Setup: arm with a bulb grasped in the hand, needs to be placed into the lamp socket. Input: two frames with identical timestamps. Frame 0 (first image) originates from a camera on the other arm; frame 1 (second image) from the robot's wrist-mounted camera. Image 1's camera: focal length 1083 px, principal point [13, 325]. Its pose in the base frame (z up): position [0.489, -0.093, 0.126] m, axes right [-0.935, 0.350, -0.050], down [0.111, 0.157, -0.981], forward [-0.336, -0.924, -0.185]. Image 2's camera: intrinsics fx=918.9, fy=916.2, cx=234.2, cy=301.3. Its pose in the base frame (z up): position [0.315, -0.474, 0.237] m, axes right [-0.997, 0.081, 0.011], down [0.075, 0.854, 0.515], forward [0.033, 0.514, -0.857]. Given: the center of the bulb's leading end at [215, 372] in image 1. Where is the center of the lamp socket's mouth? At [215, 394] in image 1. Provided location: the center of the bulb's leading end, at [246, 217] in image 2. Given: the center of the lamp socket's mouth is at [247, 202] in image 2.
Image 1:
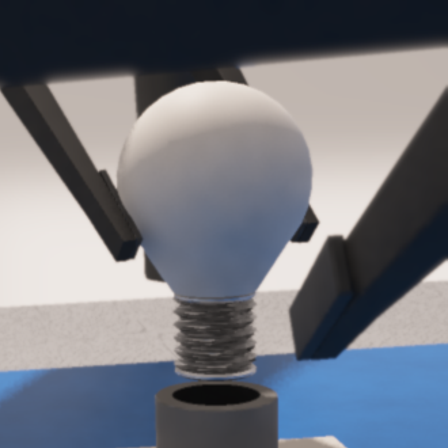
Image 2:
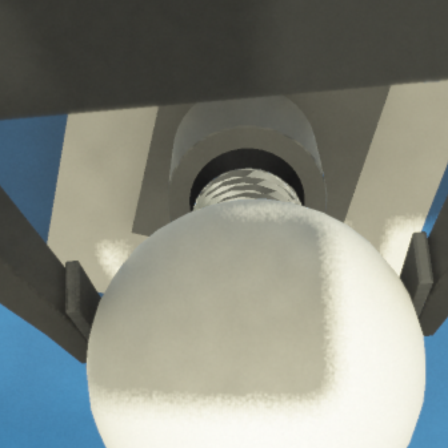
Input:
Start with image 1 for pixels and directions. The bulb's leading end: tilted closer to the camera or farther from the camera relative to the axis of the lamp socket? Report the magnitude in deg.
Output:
0 degrees
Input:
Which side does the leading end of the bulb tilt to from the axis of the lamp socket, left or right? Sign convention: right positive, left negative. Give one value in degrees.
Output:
0
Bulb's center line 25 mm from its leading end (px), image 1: [214, 293]
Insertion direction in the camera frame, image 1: [0.05, 0.98, 0.19]
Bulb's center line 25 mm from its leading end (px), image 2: [249, 269]
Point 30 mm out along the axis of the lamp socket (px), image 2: [250, 262]
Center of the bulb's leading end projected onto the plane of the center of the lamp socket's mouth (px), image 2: [246, 204]
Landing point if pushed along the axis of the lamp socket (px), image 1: [215, 394]
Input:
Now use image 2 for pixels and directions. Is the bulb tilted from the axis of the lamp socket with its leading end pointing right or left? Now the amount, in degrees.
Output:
0 degrees
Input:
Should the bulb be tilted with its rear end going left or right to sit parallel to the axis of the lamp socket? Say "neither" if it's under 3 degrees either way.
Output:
neither
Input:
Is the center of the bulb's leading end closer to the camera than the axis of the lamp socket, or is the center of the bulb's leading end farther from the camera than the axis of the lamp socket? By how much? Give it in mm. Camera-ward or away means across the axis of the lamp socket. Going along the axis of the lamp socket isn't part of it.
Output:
0.4 mm farther
